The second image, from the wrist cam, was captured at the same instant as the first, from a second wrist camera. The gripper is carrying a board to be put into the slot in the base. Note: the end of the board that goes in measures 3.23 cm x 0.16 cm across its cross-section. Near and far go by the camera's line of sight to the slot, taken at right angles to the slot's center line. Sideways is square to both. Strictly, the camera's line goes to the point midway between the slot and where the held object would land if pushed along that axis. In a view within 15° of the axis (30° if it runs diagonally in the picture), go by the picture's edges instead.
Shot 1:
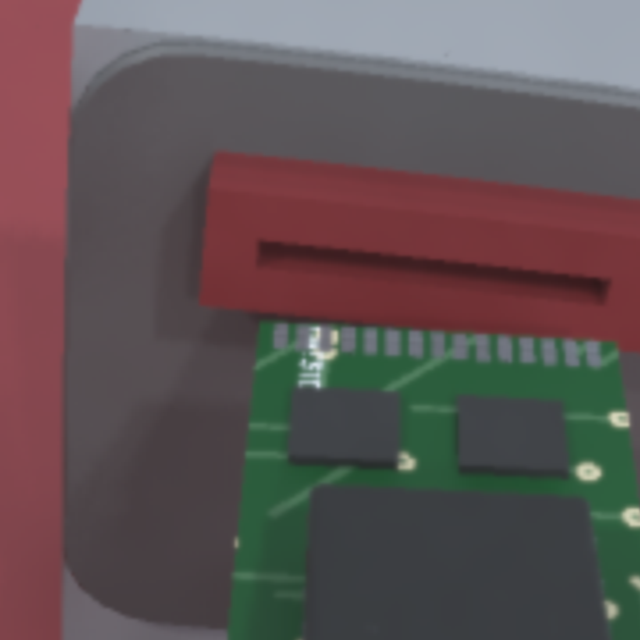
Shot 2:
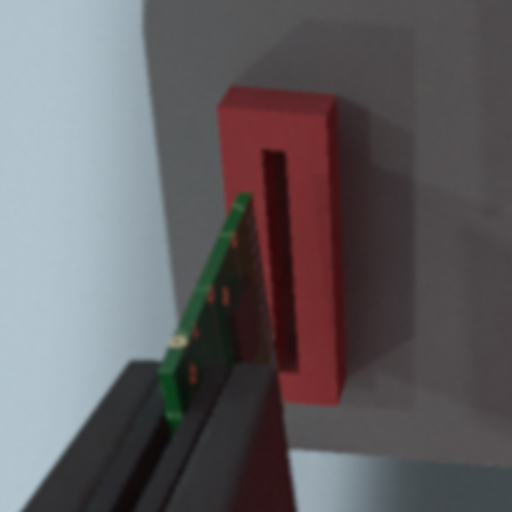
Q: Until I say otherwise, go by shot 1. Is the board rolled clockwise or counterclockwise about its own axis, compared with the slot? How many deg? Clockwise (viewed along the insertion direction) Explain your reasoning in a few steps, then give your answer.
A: Across its leading end, its midline runs from (259, 326) to (614, 347)
Matched to the slot, that would run from (260, 317) to (612, 356)
So it's rolled about 4° counterclockwise
Answer: counterclockwise, 4°

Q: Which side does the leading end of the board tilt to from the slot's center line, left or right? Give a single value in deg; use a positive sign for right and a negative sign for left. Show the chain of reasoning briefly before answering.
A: Leading end at (438, 336)
10 mm back along its center line: (440, 409)
If it were straight, that would be at (441, 406)
The difference has a component of 1.0 px left
At about 11.65 px/mm, that's 1.0 / 11.65 = 0.1 mm
Its back end leans asin(0.1 / 10) = 1° that way, so its leading end points right
Answer: 1

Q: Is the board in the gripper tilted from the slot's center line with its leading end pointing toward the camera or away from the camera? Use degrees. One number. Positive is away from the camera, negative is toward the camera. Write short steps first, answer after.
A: Leading end at (438, 336)
10 mm back along its center line: (440, 409)
If it were straight, that would be at (441, 406)
The difference has a component of 3.4 px away from the camera
At about 9.07 px/mm, that's 3.4 / 9.07 = 0.4 mm
Its back end leans asin(0.4 / 10) = 2° that way, so its leading end points toward the camera
Answer: -2

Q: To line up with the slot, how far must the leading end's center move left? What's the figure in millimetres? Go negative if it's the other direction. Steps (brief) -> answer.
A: Leading end at (438, 336), slot at (434, 273)
Gap along the axis ≈ 10.3 mm
Pushed straight in, it lands at (436, 272)
Its miss has a component of 1.9 px right
Scale that way ≈ 10.5 px/mm
Offset = 1.9 / 10.5 = 0.2 mm
Answer: 0.2
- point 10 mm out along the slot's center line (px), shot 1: (436, 335)
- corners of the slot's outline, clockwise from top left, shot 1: (258, 240), (611, 279), (604, 306), (255, 267)
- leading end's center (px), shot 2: (263, 306)
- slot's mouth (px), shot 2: (281, 267)
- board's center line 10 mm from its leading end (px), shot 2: (247, 349)
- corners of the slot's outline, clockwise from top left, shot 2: (261, 148), (286, 151), (299, 374), (276, 372)
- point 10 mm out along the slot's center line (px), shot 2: (264, 306)
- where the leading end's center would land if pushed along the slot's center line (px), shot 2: (280, 266)
